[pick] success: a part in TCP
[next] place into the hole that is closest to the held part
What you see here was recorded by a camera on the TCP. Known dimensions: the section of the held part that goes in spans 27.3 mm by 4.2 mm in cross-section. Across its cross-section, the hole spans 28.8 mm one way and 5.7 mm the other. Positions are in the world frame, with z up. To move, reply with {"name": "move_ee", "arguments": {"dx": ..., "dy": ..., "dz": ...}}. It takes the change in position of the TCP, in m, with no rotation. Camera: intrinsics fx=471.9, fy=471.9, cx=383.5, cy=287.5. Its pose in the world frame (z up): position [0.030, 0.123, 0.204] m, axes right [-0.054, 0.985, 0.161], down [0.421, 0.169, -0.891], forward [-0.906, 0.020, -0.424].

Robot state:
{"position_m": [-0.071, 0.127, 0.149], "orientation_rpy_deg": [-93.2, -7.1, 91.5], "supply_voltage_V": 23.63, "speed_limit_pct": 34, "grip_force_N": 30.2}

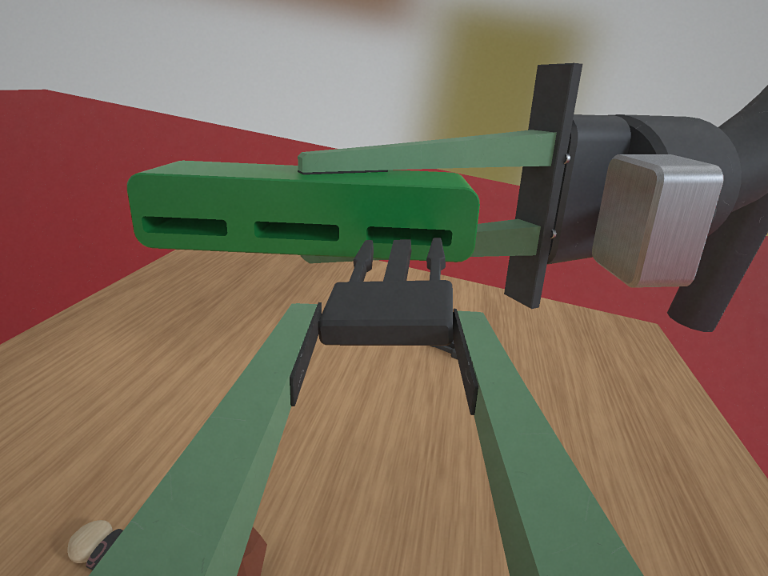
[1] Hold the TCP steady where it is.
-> {"name": "move_ee", "arguments": {"dx": 0.000, "dy": 0.000, "dz": 0.000}}
